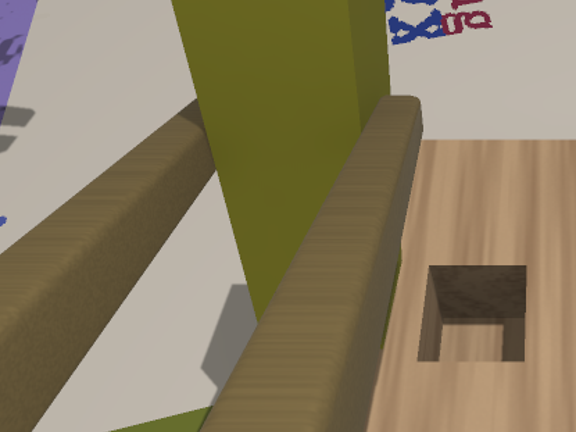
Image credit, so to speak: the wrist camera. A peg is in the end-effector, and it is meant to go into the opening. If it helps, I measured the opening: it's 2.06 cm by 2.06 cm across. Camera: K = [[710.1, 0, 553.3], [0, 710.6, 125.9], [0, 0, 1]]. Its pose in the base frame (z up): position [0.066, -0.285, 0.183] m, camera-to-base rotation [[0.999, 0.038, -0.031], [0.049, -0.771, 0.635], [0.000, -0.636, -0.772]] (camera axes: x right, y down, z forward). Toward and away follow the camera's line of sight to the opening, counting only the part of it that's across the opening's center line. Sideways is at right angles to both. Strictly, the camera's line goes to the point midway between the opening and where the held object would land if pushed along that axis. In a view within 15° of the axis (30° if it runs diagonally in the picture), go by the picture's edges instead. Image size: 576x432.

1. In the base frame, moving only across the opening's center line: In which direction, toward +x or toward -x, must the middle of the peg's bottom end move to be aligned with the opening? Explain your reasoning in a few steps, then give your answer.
Move to the right ≈ 23.3 mm, along [0.89, 0.46, 0.00]
Move away from the viewer ≈ -6.4 mm, along [-0.46, 0.89, 0.00]
x: 23.3 × 0.89 + -6.4 × -0.46 = 23.7 mm
Final answer: +x
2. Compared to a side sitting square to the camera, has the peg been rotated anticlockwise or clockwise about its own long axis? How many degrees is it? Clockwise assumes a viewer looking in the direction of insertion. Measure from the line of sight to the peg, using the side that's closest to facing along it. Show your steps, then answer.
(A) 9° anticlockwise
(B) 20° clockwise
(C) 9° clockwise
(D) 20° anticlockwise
Across its tip, its midline runs from (288, 301) to (387, 305)
Square to the camera, that would run from (286, 314) to (387, 292)
So it's rolled about 20° clockwise
Final answer: B
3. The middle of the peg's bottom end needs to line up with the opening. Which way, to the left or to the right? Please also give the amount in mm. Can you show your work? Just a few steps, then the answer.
Tip at (337, 303), opening at (474, 311)
Gap along the axis ≈ 11.8 mm
Pushed straight in, it lands at (351, 330)
Its miss has a component of 121.8 px to the left
Scale that way ≈ 5.22 px/mm
Offset = 121.8 / 5.22 = 23.3 mm
Final answer: Right, 23.3 mm
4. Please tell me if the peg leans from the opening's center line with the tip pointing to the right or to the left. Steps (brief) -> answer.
Tip at (337, 303)
50 mm back along its center line: (302, 76)
If it were straight, that would be at (247, 132)
The difference has a component of 67.0 px to the right
At about 7.79 px/mm, that's 67.0 / 7.79 = 8.6 mm
Its upper end leans asin(8.6 / 50) = 10° that way, so its tip points to the left
Final answer: Left
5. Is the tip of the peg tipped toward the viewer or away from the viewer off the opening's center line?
Toward
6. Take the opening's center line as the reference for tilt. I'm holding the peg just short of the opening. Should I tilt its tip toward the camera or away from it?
Away from the camera.
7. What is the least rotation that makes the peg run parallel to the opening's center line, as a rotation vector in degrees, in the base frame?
[14, -4, 0]
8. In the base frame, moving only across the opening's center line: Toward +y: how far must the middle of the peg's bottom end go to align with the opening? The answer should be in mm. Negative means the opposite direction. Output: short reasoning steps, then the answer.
Move to the right ≈ 23.3 mm, along [0.89, 0.46, 0.00]
Move away from the viewer ≈ -6.4 mm, along [-0.46, 0.89, 0.00]
y: 23.3 × 0.46 + -6.4 × 0.89 = 5.0 mm
Final answer: 5.0
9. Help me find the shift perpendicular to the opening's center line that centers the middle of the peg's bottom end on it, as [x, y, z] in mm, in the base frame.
[23.6, 5.1, 0.0]
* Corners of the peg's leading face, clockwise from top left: (301, 264), (395, 268), (378, 347), (273, 342)
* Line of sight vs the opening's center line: 26°
